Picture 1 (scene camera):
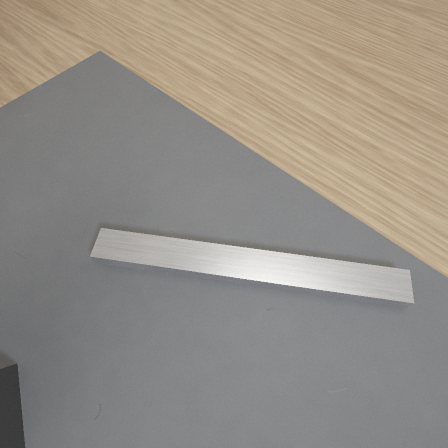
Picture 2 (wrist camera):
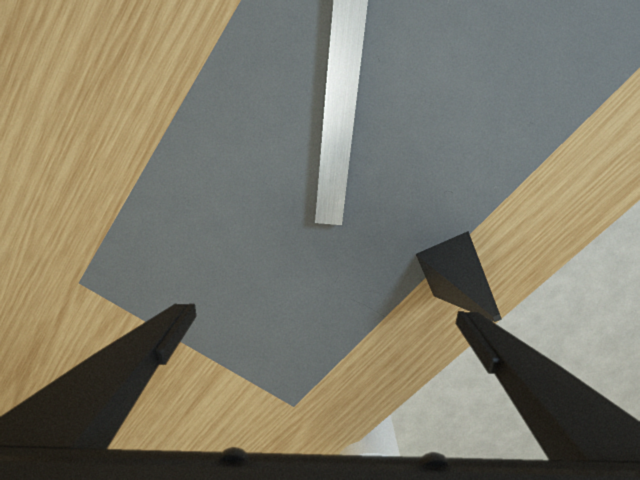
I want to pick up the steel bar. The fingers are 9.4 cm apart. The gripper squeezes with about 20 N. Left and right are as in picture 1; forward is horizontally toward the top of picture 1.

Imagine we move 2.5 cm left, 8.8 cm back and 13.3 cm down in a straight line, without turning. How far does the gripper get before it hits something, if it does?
All the way
